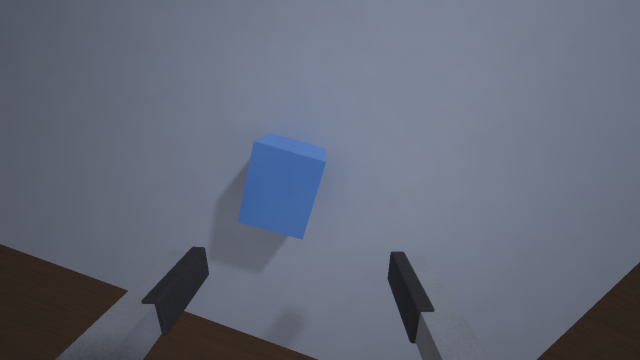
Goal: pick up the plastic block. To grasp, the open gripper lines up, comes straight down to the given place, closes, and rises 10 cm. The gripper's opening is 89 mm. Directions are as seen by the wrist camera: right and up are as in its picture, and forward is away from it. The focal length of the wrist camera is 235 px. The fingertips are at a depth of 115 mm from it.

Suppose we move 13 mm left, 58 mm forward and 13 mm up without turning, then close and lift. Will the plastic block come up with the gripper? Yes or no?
No
